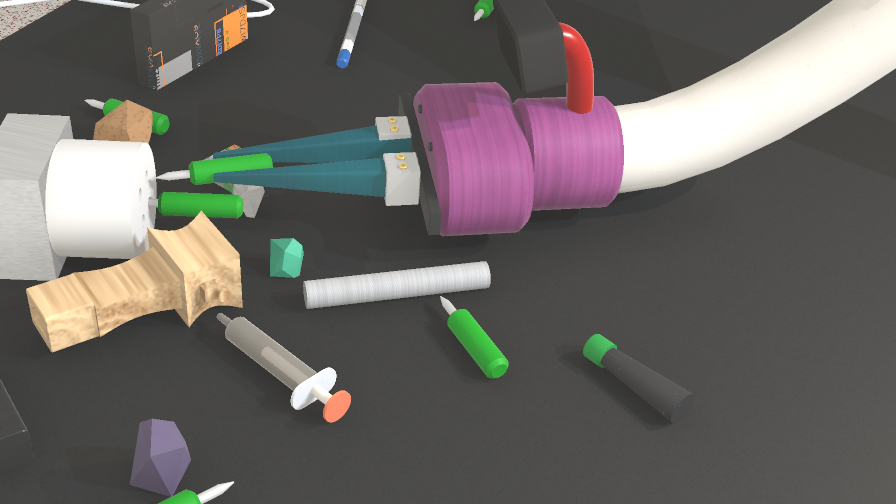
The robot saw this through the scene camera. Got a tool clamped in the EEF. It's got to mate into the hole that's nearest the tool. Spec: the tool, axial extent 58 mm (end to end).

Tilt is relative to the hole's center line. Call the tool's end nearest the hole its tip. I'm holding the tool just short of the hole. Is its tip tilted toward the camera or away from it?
Toward the camera.
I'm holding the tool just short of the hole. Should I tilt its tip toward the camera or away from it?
Away from the camera.
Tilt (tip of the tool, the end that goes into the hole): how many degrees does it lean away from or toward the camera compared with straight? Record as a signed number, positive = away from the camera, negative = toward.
-14.5°
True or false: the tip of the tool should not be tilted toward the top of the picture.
False
